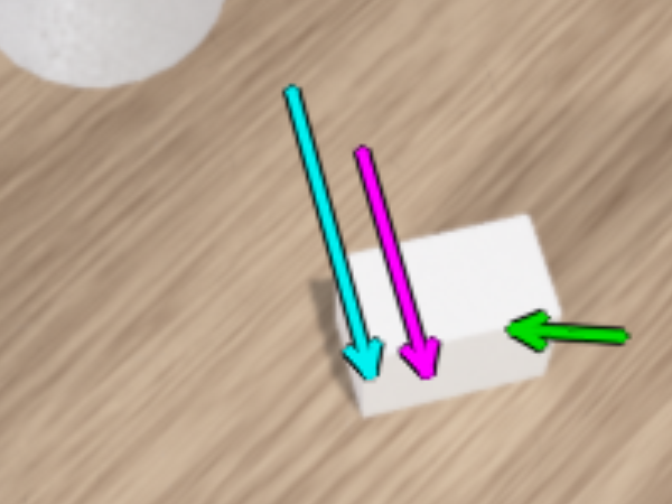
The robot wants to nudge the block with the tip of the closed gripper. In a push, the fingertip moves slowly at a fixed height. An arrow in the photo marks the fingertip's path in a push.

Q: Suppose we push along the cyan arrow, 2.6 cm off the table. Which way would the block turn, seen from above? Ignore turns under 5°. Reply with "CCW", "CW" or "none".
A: CCW
